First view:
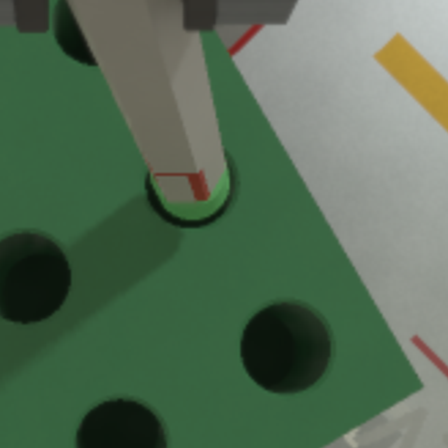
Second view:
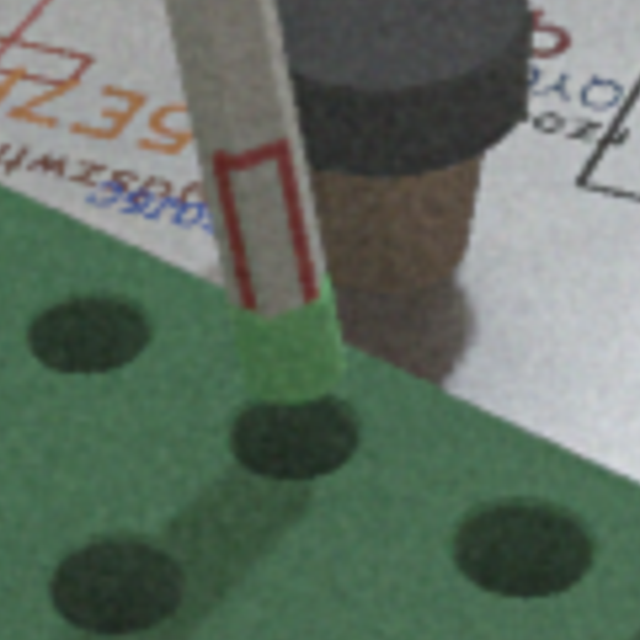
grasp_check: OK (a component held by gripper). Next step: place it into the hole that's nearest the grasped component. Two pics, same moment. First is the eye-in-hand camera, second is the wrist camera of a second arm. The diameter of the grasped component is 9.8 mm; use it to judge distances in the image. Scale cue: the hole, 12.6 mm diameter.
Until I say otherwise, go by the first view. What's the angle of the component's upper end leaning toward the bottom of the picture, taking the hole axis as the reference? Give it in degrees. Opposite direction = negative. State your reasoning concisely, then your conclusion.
Bottom at (193, 184)
50 mm back along its center line: (160, 90)
If it were straight, that would be at (220, 119)
The difference has a component of 30.2 px toward the top of the picture
At about 10.14 px/mm, that's 30.2 / 10.14 = 3.0 mm
Its upper end leans asin(3.0 / 50) = 3° that way, so its bottom points toward the bottom of the picture
=> -3

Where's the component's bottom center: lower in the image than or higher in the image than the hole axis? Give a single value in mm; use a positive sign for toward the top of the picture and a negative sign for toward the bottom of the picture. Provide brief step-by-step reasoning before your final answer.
Bottom at (193, 184), hole at (190, 183)
Gap along the axis ≈ 7.7 mm
Pushed straight in, it lands at (190, 191)
Its miss has a component of 8.6 px toward the bottom of the picture
Scale that way ≈ 7.17 px/mm
Offset = 8.6 / 7.17 = 1.2 mm
=> -1.2

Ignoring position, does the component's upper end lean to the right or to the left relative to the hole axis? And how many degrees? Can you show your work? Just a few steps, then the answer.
Bottom at (193, 184)
50 mm back along its center line: (160, 90)
If it were straight, that would be at (220, 119)
The difference has a component of 59.3 px to the left
At about 10.21 px/mm, that's 59.3 / 10.21 = 5.8 mm
Its upper end leans asin(5.8 / 50) = 7° that way, so its bottom points to the right
=> Left, 7 degrees
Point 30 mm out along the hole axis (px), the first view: (203, 150)
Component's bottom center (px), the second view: (295, 378)
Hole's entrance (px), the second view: (293, 433)
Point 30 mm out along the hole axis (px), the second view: (284, 181)
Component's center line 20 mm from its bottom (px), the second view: (261, 209)
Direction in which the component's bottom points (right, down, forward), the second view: [0.22, 0.82, 0.53]
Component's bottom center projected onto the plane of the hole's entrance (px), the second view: (297, 440)

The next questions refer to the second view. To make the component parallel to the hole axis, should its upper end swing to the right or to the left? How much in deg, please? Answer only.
Right, 7 degrees
